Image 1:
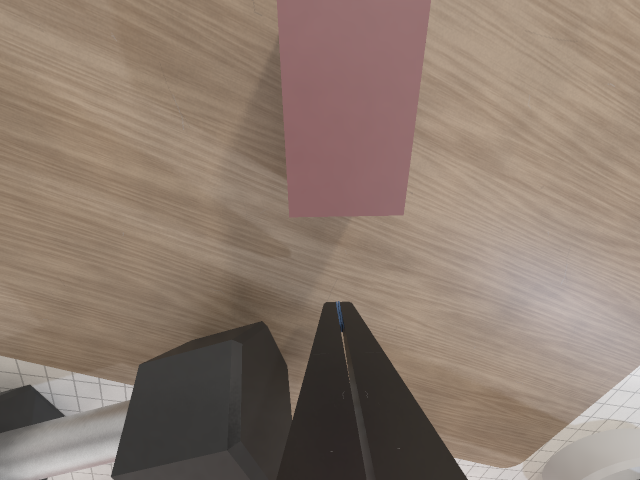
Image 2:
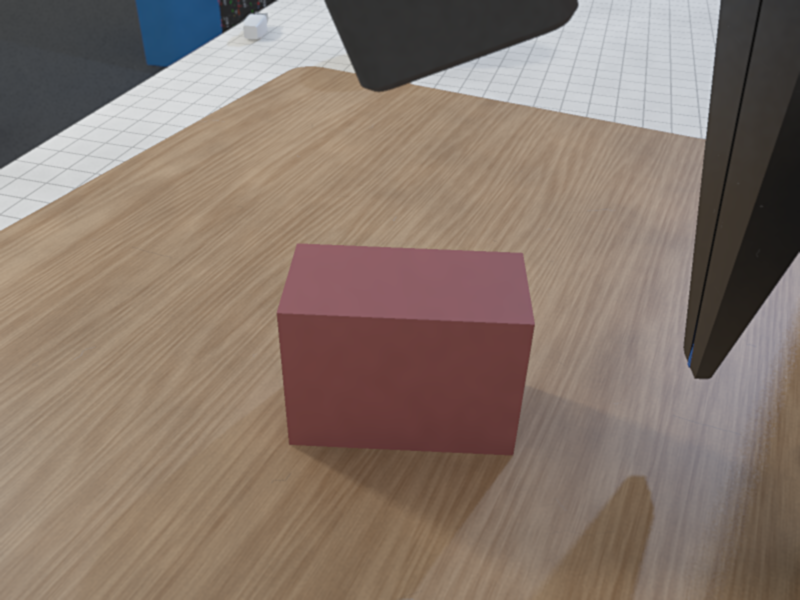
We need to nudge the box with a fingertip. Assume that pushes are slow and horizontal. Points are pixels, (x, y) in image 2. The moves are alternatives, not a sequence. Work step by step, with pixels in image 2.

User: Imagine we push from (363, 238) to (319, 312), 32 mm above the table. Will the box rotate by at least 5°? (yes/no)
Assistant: Center of mass: (405, 349)
Looking along the push, its line passes 23 mm right of the center of mass.
Pushing on the right turns it counterclockwise.
Answer: yes

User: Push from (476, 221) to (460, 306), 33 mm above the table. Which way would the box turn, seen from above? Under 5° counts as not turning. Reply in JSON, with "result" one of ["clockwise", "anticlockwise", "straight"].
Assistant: Center of mass: (405, 349)
Looking along the push, its line passes 13 mm left of the center of mass.
Pushing on the left turns it clockwise.
Answer: {"result": "clockwise"}

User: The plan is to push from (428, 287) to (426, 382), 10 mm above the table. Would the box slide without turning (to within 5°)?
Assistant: Center of mass: (405, 349)
Looking along the push, its line passes 6 mm left of the center of mass.
Pushing on the left turns it clockwise.
Answer: No

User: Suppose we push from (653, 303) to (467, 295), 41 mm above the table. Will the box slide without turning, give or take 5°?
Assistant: Center of mass: (405, 349)
Looking along the push, its line passes 1 mm right of the center of mass.
That leaves almost no lever to turn it.
Answer: Yes

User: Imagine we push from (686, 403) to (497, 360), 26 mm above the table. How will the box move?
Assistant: Center of mass: (405, 349)
The line of the push goes through the center of mass.
That leaves almost no lever to turn it.
Answer: It slides along with almost no turn.
